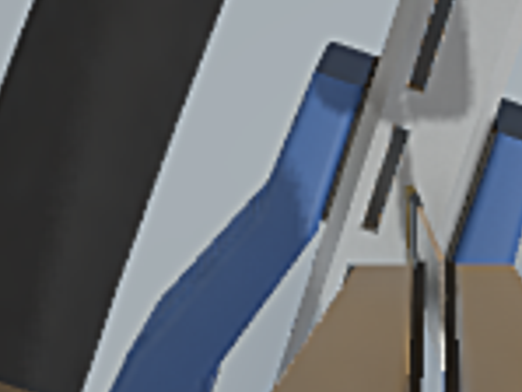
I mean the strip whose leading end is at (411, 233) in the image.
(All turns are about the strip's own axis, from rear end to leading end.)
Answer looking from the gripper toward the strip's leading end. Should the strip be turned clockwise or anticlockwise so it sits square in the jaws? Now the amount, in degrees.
2° clockwise
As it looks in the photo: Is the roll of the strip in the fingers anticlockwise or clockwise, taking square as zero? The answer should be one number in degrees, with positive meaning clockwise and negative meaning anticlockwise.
-2
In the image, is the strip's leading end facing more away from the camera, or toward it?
away
